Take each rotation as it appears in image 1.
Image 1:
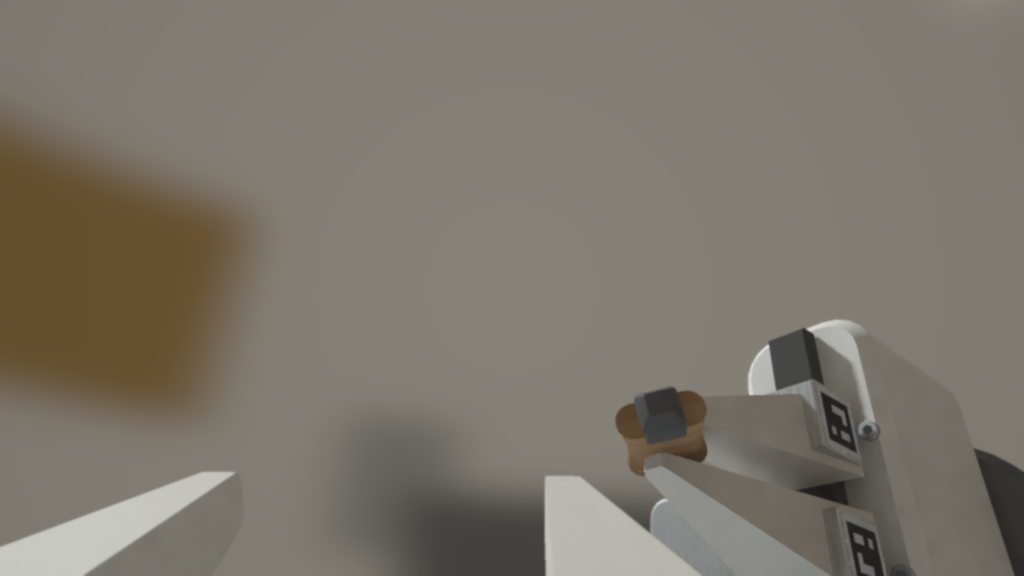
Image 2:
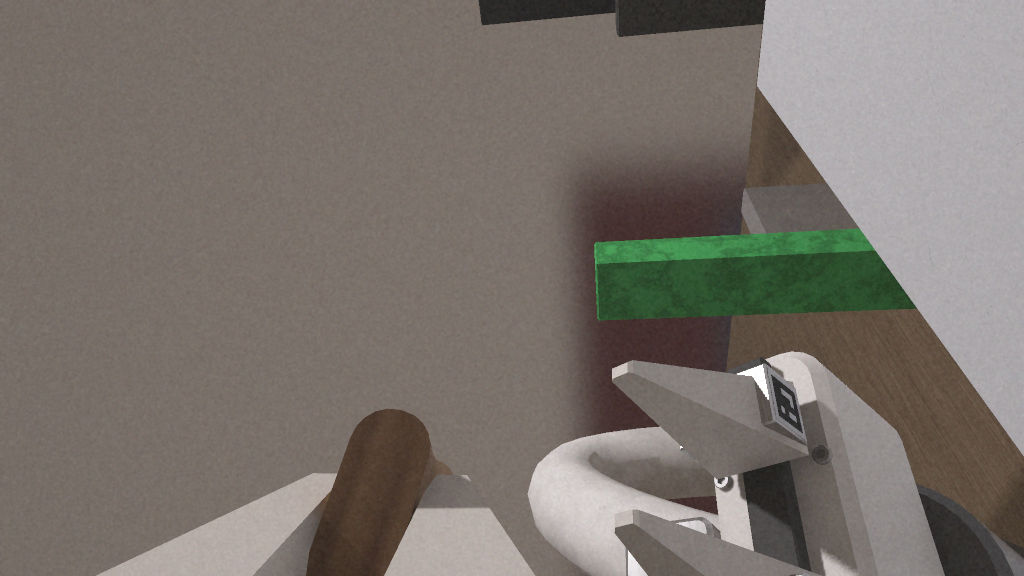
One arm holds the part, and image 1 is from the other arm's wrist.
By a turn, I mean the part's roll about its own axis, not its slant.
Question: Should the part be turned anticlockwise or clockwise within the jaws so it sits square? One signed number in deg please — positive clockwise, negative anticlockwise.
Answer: +13
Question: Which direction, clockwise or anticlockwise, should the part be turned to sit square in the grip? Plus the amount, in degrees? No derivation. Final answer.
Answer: 13° clockwise
